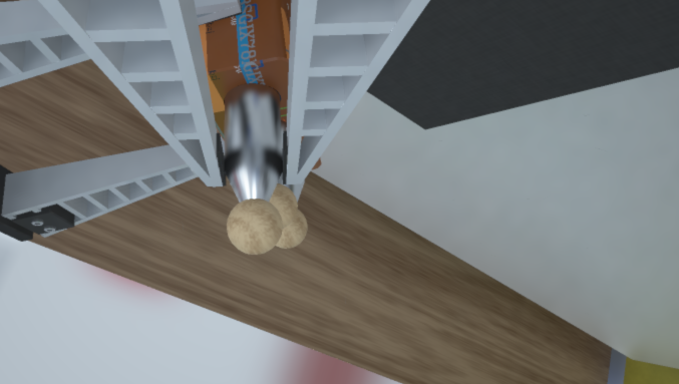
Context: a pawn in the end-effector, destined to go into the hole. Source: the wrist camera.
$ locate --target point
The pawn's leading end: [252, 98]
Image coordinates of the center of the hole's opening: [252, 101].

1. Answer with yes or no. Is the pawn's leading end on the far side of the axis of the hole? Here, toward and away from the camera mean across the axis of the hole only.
no
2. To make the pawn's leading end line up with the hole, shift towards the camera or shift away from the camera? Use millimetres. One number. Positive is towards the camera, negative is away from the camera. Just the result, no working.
-1.9
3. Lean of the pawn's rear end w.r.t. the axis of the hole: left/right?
left
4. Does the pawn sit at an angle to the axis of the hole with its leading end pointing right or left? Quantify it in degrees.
right, 3°
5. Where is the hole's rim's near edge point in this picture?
[251, 84]
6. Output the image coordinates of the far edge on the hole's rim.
[253, 116]
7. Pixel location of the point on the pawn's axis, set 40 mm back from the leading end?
[255, 252]
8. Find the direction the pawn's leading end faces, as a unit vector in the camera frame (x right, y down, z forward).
[-0.03, -0.89, 0.45]
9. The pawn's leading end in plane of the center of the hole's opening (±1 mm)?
yes
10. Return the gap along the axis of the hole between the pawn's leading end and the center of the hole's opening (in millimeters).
0.5 mm
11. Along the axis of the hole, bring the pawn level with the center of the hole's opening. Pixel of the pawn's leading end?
[252, 96]
